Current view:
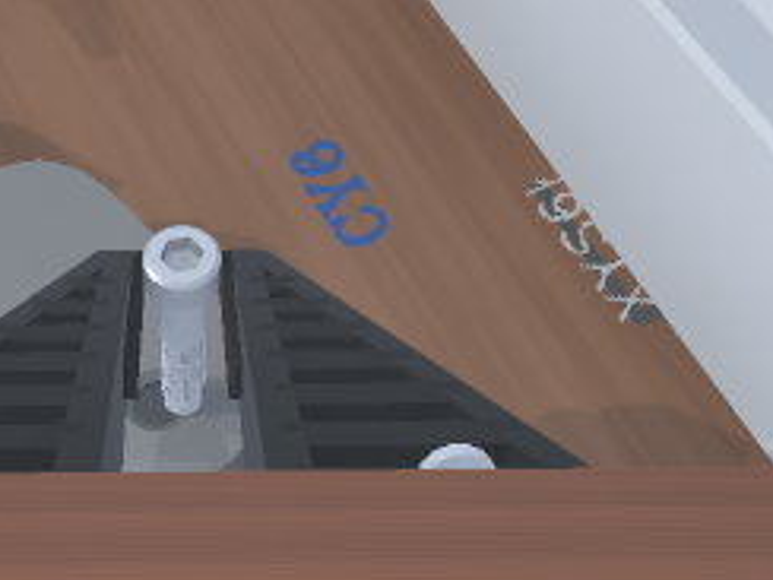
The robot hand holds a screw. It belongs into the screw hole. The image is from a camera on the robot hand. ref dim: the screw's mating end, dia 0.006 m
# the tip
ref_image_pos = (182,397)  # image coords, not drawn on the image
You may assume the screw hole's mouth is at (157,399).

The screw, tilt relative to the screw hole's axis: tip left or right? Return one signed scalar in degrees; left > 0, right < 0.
4

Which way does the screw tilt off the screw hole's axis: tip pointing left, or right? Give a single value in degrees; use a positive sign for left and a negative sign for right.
4

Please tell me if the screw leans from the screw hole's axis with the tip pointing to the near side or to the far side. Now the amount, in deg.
4° to the near side

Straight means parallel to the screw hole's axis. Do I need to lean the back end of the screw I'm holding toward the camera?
Yes.

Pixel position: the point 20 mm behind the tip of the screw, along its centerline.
(182,327)

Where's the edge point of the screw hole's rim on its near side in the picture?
(162,422)

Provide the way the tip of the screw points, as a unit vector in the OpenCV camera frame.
[0.00, 0.55, 0.83]

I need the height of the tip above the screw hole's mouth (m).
0.000

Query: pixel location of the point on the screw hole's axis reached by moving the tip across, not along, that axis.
(157,398)

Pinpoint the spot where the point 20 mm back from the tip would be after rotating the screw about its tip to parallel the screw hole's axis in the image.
(172,338)
